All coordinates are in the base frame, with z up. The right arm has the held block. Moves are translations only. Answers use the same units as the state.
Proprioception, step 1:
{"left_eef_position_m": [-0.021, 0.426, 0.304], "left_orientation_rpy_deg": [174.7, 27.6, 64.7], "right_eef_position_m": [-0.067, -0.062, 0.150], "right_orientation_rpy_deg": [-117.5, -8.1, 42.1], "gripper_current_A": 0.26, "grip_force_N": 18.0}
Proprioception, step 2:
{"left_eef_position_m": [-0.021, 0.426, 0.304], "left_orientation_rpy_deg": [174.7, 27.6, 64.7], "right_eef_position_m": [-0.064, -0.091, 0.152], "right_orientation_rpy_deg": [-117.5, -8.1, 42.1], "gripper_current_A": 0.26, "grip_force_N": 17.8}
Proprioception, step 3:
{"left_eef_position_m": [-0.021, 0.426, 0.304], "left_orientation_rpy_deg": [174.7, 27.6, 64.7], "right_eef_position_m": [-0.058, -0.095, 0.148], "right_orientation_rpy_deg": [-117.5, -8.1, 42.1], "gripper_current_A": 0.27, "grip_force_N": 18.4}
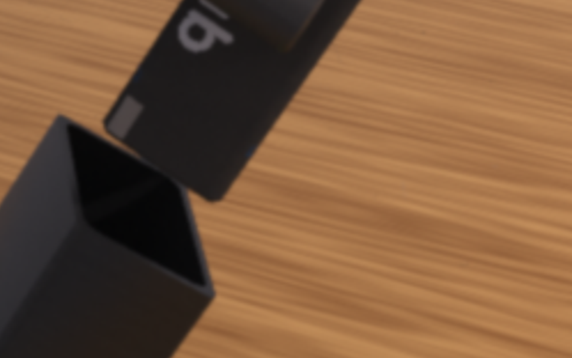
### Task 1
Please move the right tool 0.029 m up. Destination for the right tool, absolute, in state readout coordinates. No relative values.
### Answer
[-0.058, -0.095, 0.177]

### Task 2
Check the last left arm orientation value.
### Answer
[174.7, 27.6, 64.7]
